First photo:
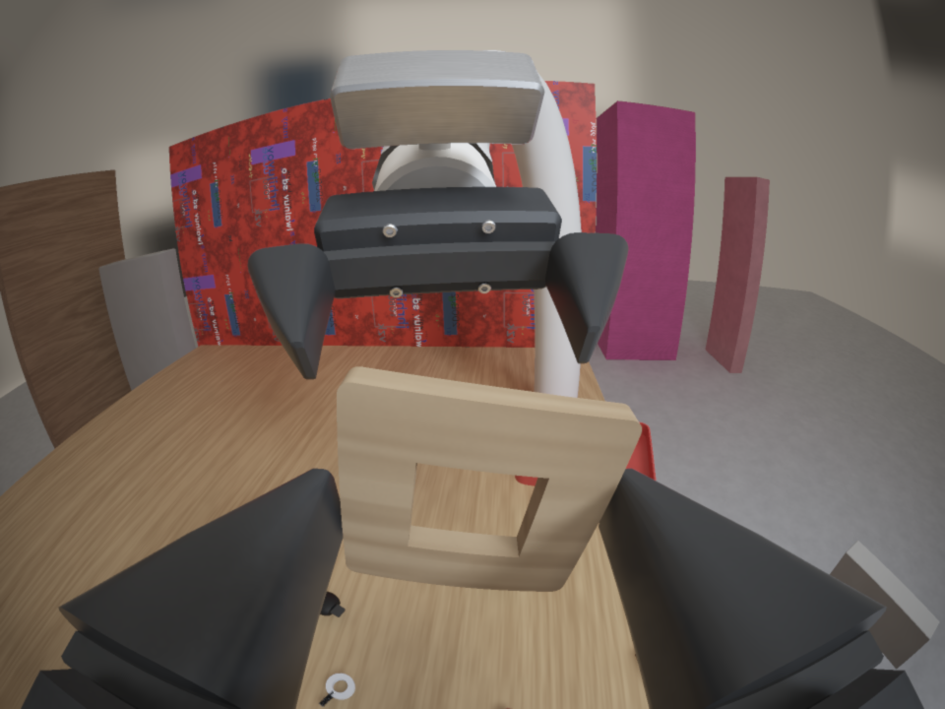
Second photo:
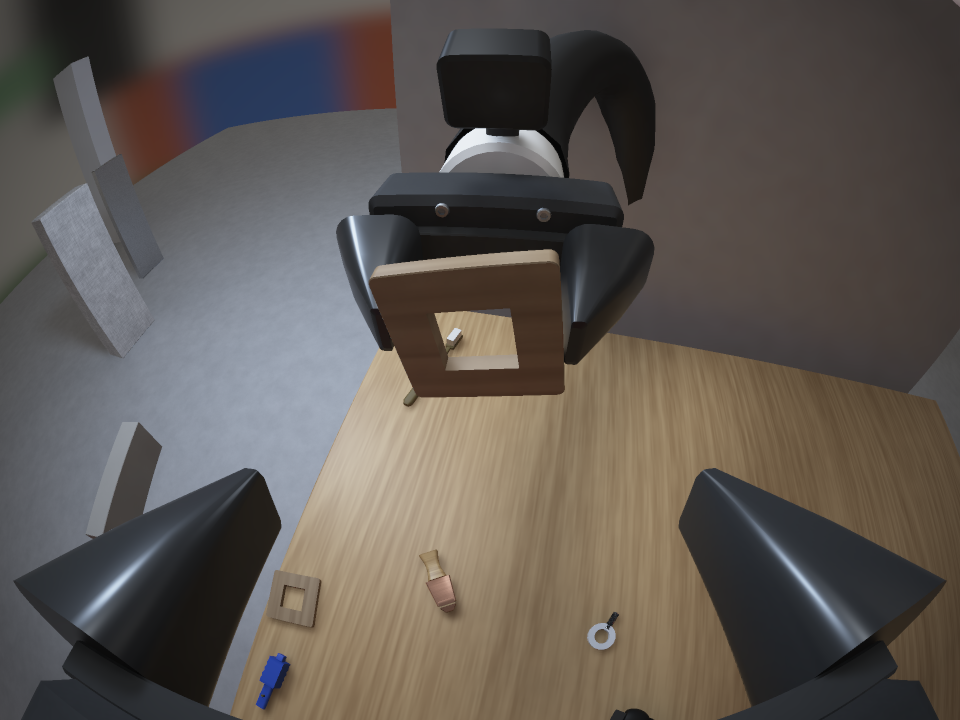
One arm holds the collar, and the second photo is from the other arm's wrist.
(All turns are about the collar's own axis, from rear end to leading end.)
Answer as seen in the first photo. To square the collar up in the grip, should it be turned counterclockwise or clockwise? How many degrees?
9 degrees counterclockwise
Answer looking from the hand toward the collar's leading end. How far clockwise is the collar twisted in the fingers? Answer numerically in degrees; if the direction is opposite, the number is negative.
9
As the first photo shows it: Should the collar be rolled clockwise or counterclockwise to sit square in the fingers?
counterclockwise
